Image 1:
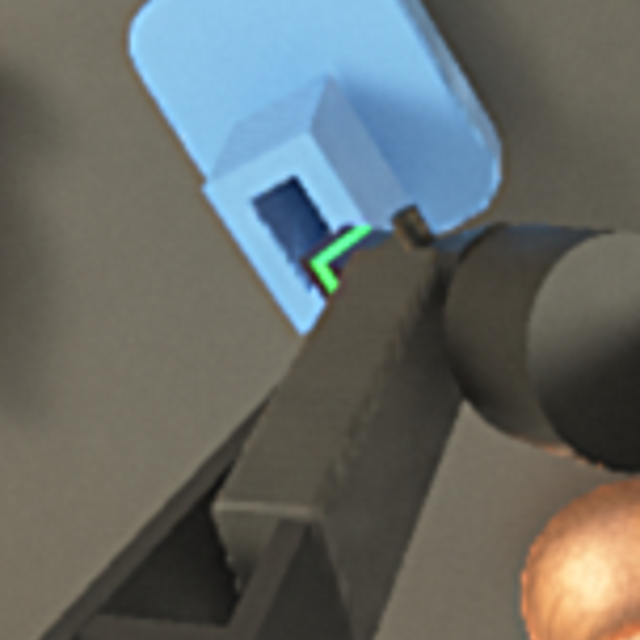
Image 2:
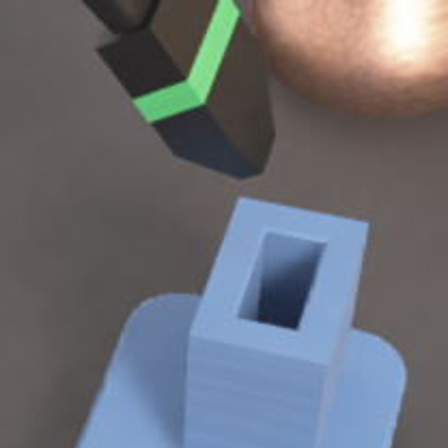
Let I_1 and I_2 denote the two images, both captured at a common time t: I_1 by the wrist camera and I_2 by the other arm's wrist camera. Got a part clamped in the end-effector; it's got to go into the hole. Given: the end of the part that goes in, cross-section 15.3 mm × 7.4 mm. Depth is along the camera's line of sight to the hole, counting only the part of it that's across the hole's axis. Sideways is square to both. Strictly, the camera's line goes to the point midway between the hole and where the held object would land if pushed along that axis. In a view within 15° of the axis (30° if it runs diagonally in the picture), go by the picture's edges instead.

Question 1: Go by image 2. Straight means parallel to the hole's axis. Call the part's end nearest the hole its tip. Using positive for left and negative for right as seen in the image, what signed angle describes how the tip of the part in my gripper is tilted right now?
-34.4°
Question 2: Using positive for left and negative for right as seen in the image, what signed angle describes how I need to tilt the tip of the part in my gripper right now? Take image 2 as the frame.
34.4°
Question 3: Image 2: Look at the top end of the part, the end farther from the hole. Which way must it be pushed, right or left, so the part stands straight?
Right
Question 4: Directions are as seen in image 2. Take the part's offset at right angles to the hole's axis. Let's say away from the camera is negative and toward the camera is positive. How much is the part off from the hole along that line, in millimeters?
-3.0 mm
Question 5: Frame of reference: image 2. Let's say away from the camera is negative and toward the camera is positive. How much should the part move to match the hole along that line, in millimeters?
+3.0 mm
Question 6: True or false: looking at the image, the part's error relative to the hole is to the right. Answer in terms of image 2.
False
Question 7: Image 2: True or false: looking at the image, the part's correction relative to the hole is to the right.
True
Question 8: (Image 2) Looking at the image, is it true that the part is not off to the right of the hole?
Yes
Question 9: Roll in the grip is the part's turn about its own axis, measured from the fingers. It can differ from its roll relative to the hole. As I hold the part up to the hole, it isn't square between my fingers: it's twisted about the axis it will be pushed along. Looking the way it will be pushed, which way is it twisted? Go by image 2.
Counterclockwise
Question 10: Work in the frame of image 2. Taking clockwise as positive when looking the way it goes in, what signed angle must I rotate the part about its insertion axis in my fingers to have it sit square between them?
32.4°
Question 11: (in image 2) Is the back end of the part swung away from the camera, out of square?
Yes
